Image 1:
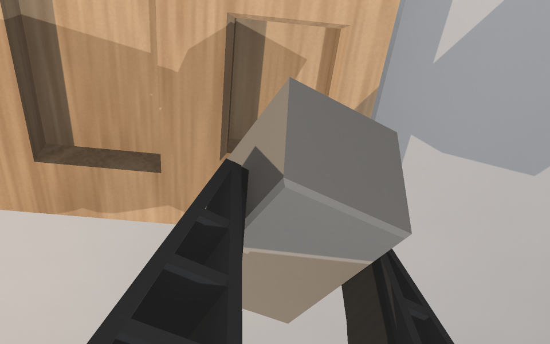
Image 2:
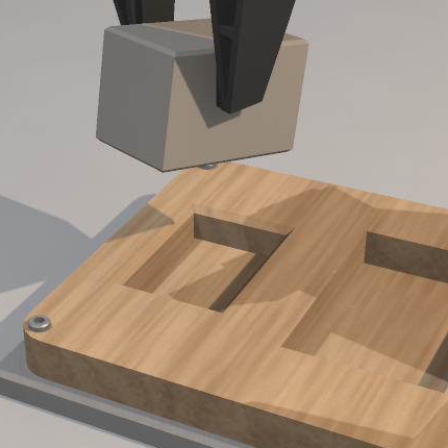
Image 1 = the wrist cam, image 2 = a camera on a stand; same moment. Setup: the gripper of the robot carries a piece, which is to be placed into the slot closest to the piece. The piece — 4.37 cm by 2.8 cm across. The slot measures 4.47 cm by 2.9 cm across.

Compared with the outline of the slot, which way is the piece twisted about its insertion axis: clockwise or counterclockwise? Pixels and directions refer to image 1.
It's twisted clockwise.

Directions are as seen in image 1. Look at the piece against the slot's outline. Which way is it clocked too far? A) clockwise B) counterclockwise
A

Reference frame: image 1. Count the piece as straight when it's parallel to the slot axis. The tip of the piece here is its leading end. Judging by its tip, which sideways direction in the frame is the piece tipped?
Right

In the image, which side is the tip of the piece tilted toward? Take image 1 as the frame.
Right

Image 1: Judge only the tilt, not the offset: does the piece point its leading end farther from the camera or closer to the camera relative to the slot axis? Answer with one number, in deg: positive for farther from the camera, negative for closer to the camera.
-10.1

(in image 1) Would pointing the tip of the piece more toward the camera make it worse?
Yes

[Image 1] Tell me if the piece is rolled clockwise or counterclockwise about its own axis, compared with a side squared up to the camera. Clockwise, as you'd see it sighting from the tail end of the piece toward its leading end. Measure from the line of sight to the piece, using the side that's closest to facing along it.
Clockwise

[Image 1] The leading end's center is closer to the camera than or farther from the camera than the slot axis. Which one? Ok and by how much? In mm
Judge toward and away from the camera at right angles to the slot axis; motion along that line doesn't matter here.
Closer, 1.1 mm
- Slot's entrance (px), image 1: [279, 99]
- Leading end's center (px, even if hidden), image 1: [291, 161]
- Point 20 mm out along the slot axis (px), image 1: [278, 136]
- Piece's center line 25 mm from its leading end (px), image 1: [287, 247]
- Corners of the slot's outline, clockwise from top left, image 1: [234, 20], [341, 31], [316, 164], [226, 156]
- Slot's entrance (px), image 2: [205, 253]
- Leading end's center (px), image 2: [194, 146]
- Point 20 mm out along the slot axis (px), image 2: [206, 189]
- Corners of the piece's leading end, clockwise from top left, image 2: [100, 141], [222, 123], [287, 151], [162, 172]
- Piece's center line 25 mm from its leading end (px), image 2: [205, 51]
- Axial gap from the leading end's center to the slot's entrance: 32.7 mm
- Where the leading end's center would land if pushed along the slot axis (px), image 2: [193, 253]
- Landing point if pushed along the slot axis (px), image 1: [290, 95]
